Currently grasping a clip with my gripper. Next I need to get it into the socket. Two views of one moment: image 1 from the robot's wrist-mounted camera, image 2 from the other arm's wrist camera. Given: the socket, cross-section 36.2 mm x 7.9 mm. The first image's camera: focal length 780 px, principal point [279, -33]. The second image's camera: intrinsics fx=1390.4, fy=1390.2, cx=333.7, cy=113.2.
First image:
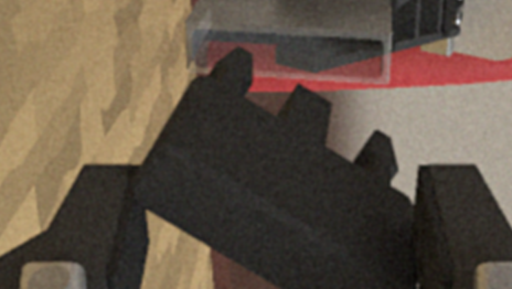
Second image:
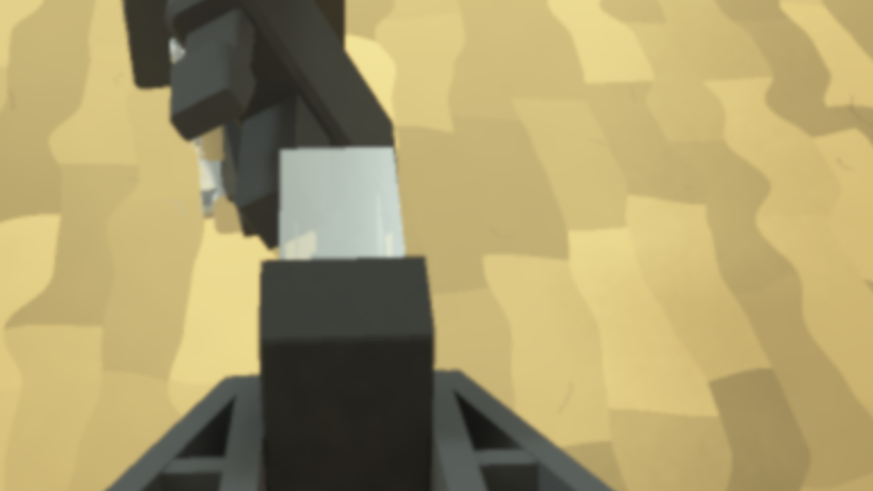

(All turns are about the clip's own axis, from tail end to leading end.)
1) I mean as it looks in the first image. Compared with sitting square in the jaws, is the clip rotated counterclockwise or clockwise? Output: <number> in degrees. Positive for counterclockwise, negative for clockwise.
-30
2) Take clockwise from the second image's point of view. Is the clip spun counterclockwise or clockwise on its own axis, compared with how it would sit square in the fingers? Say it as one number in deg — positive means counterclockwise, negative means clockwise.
30
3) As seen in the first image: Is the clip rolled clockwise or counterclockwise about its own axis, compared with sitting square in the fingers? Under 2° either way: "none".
Clockwise
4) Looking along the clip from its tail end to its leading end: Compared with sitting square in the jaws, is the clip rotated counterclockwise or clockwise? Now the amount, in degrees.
Clockwise, 30°
